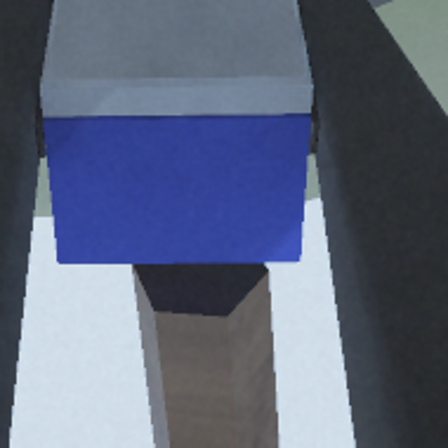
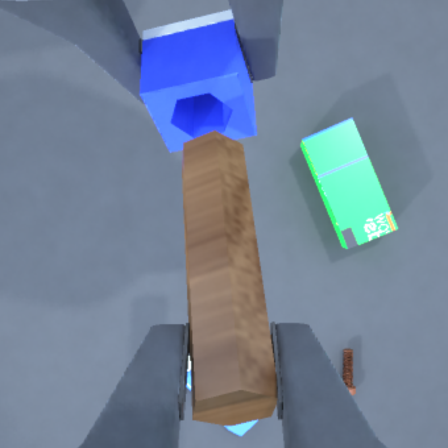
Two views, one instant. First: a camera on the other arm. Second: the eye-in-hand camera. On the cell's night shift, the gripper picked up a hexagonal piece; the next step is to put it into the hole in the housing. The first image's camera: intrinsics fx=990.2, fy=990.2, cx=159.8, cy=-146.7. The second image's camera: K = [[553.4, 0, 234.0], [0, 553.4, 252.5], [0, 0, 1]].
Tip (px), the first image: (199, 265)
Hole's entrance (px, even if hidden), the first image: (177, 181)
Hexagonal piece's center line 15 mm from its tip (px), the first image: (207, 359)
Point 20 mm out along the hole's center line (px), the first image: (179, 302)
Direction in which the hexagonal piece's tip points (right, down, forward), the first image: [-0.09, -0.92, -0.37]
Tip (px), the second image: (211, 156)
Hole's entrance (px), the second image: (201, 116)
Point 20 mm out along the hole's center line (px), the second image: (202, 179)
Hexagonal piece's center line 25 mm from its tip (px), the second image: (219, 236)
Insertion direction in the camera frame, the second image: [-0.05, -0.86, 0.50]
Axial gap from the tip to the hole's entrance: 13.6 mm
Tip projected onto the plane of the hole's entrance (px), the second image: (210, 114)
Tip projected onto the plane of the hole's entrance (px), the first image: (199, 181)
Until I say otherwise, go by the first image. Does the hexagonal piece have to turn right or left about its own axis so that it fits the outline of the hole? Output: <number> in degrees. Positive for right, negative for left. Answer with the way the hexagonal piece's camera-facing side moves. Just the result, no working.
9
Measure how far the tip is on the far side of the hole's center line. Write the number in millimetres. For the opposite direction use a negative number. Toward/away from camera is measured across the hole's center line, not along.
0.1
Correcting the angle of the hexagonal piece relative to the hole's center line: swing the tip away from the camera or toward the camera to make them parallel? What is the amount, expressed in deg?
6° toward
